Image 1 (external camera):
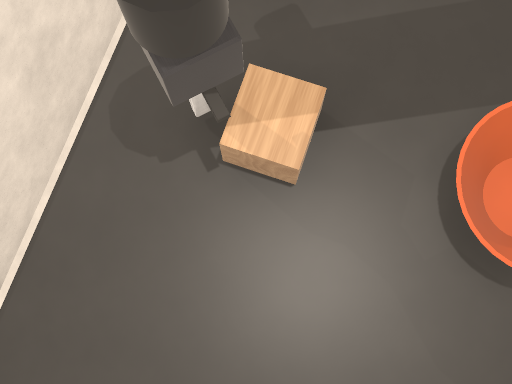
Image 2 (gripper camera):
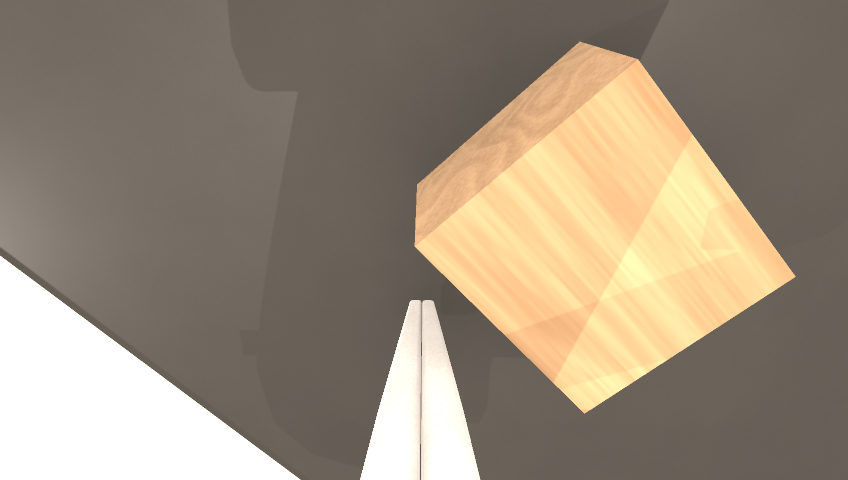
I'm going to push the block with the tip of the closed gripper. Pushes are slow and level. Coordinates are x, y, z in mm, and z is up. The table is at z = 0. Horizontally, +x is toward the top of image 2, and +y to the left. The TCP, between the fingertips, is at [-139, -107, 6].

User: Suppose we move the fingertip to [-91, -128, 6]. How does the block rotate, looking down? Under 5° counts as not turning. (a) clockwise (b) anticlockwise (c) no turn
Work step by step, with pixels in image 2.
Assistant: The push goes from [421, 317] to [492, 176].
In image 2, it goes mostly up.
The center of mass is at [582, 224]. Projected to the push's height, it's at [567, 202].
The push's line passes left of the center of mass.
Pushing up, left of the center of mass, turns it clockwise.
Answer: a

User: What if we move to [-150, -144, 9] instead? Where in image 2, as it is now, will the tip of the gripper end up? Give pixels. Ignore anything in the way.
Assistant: [533, 349]

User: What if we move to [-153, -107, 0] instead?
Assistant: [420, 342]

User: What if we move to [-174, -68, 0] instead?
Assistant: [315, 389]
